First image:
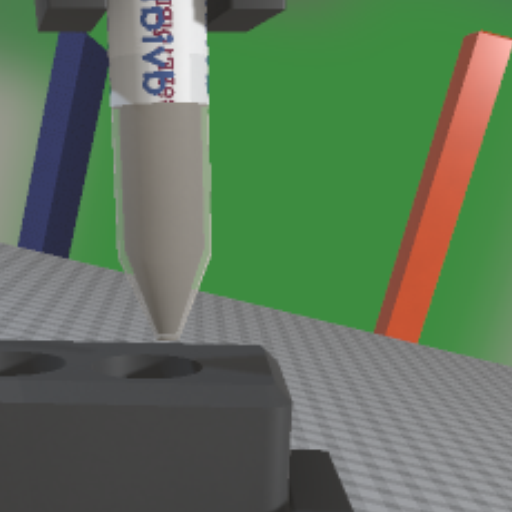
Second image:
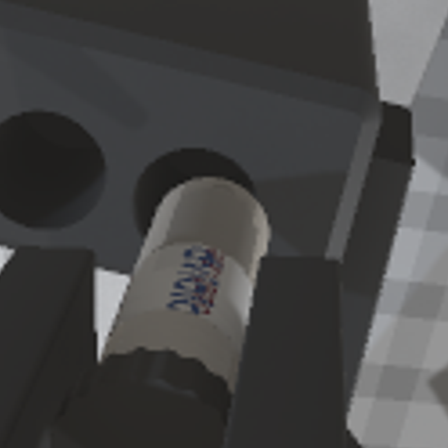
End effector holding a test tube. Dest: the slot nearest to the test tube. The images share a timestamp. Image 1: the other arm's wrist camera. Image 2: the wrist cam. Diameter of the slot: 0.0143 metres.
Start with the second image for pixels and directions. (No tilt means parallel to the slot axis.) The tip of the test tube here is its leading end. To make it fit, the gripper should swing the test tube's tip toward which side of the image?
Left
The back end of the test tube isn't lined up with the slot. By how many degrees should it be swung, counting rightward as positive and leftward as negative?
+3°
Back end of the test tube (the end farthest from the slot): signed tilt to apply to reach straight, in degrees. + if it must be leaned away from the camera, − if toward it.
2°
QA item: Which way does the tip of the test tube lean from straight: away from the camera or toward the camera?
The tip leans 2° away from the camera.
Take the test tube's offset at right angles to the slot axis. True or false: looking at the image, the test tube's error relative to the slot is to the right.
True
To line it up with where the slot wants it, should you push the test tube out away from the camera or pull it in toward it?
Push out
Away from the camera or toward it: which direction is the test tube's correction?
Away from the camera.
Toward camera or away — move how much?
3.0 mm away from the camera.
